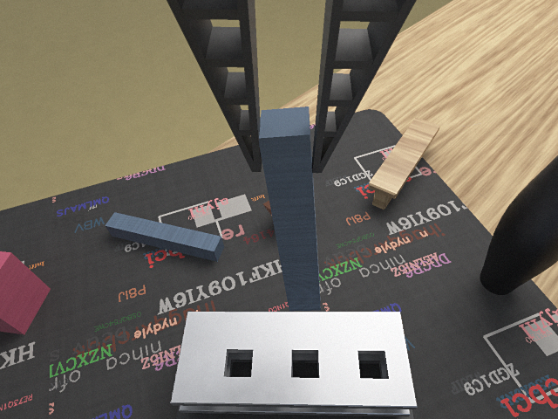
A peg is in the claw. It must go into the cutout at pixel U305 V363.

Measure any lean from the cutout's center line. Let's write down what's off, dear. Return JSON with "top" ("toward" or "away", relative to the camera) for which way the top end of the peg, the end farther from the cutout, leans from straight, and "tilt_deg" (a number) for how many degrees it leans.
{"top": "away", "tilt_deg": 4}
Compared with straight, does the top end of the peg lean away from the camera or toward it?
away
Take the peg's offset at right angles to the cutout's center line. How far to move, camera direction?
15.6 mm toward the camera.
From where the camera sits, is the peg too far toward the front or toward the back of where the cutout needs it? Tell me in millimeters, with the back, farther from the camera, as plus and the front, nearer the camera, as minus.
+15.6 mm
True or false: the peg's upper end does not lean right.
true
